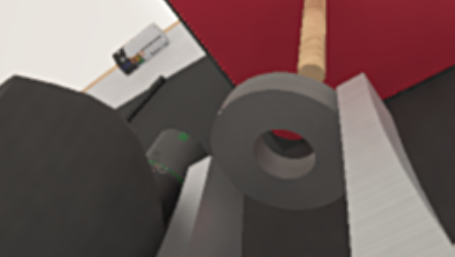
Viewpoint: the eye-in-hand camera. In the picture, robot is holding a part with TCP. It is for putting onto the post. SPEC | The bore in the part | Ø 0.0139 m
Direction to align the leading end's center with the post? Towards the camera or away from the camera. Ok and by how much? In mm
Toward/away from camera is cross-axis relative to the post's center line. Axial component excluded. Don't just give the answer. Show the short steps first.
Leading end at (290, 135), post at (311, 75)
Gap along the axis ≈ 13.4 mm
Pushed straight on, it lands at (293, 103)
Its miss has a component of 30.0 px away from the camera
Scale that way ≈ 3.47 px/mm
Offset = 30.0 / 3.47 = 8.6 mm
=> Towards, 8.6 mm
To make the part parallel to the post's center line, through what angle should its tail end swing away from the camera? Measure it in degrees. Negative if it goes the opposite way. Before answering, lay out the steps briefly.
Leading end at (290, 135)
10 mm back along its center line: (280, 163)
If it were straight, that would be at (287, 163)
The difference has a component of 0.9 px away from the camera
At about 3.59 px/mm, that's 0.9 / 3.59 = 0.3 mm
Its tail end leans asin(0.3 / 10) = 2° that way, so its leading end points towards the camera
=> -2
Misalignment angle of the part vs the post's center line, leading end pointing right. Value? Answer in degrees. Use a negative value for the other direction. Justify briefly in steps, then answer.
Leading end at (290, 135)
10 mm back along its center line: (280, 163)
If it were straight, that would be at (287, 163)
The difference has a component of 6.5 px left
At about 4.67 px/mm, that's 6.5 / 4.67 = 1.4 mm
Its tail end leans asin(1.4 / 10) = 8° that way, so its leading end points right
=> +8
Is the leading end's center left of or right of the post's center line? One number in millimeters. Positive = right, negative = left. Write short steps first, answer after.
Leading end at (290, 135), post at (311, 75)
Gap along the axis ≈ 13.4 mm
Pushed straight on, it lands at (293, 103)
Its miss has a component of 15.3 px left
Scale that way ≈ 4.07 px/mm
Offset = 15.3 / 4.07 = 3.8 mm
=> -3.8
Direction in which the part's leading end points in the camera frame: [0.21, -0.56, 0.80]
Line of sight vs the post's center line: 30 degrees
